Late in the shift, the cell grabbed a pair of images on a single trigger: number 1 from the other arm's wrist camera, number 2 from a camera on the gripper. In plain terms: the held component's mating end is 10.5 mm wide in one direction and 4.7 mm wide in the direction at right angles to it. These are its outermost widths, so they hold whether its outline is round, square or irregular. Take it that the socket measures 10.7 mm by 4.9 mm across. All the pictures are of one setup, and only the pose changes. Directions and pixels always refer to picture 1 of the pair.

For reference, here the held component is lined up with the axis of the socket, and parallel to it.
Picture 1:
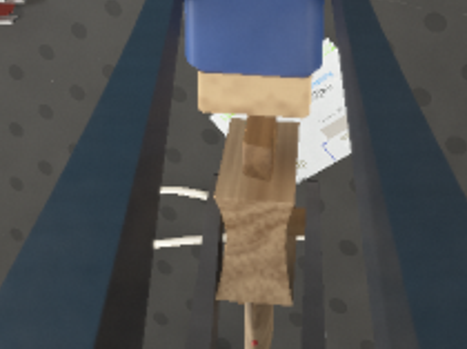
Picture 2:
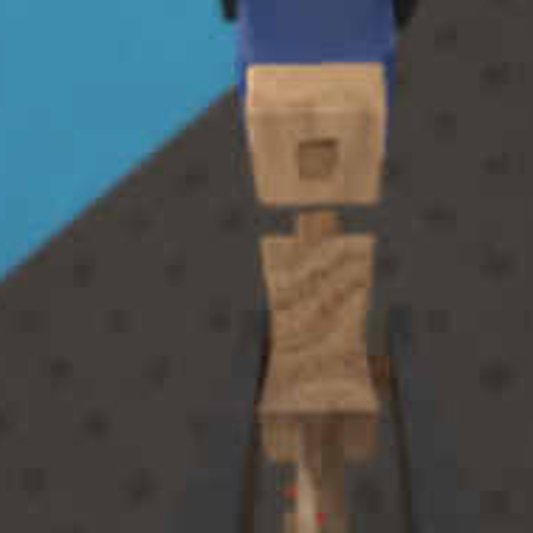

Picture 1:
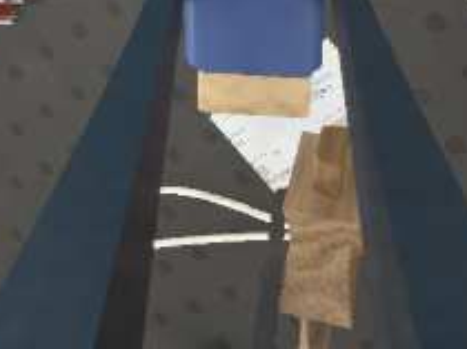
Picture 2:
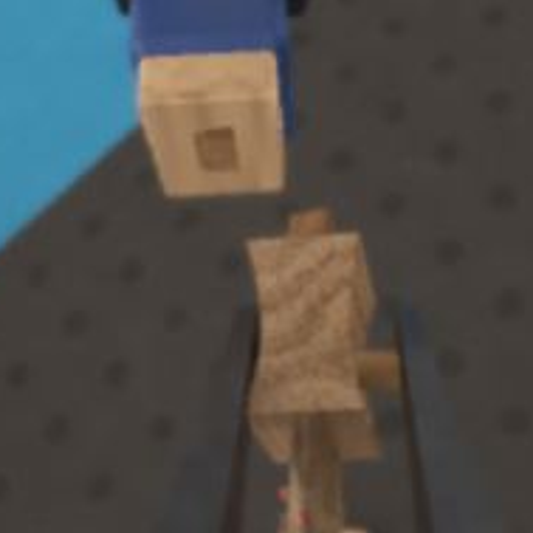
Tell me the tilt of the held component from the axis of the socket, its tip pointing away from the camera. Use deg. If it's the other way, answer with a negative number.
0
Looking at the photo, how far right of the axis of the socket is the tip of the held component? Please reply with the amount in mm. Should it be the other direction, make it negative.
11.5
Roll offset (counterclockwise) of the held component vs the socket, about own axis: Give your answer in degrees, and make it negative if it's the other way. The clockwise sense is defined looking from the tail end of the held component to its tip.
7
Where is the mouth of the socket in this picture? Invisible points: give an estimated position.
(260, 72)

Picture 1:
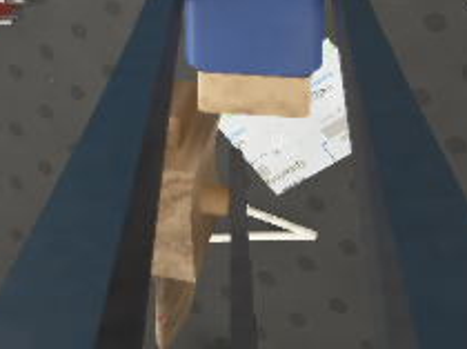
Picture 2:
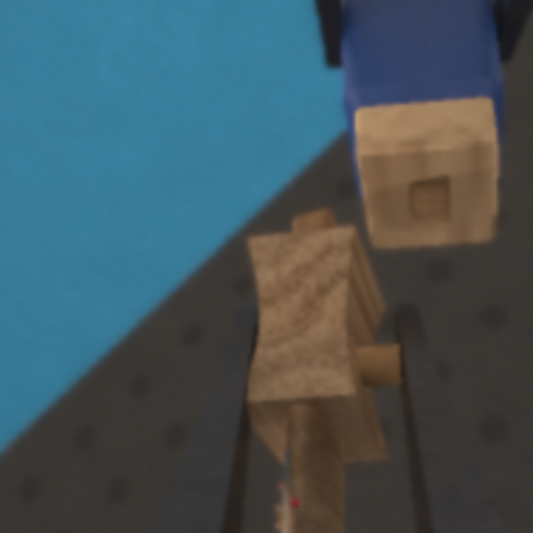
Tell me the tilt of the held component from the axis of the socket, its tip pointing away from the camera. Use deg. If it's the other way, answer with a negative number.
1
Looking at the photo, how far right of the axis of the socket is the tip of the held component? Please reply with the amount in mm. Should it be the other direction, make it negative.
-13.3
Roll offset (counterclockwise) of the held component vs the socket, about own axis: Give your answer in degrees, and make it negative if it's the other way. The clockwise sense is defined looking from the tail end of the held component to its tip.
6
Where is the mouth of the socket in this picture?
(260, 72)

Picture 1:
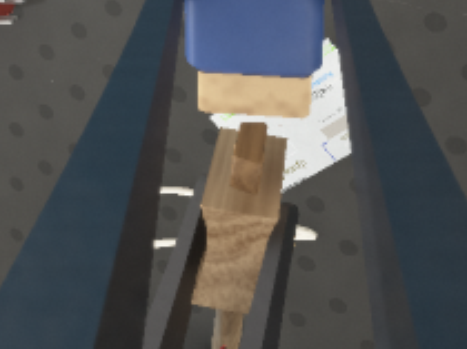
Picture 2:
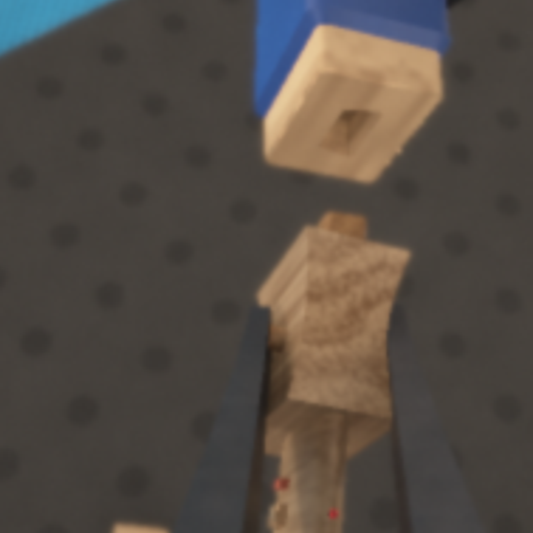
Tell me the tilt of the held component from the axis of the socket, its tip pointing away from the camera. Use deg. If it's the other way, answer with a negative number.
-1
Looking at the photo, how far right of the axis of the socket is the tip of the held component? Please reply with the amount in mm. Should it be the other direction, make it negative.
-1.5
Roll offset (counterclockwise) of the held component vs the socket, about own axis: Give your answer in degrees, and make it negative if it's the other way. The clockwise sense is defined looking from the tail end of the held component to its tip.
1
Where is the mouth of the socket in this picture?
(260, 72)

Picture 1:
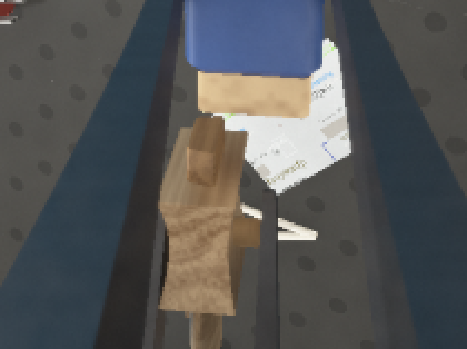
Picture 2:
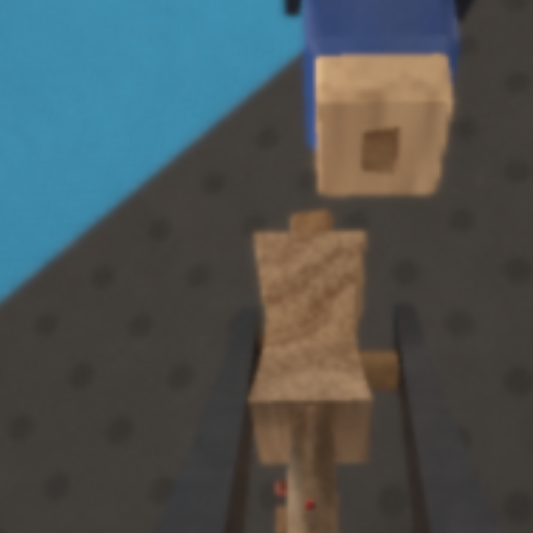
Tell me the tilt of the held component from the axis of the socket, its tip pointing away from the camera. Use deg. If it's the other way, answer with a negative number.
3
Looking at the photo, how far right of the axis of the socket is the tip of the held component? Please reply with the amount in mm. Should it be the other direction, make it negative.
-8.7
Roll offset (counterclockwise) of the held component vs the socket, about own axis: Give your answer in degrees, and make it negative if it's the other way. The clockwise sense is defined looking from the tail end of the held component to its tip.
0
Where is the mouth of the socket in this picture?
(260, 72)
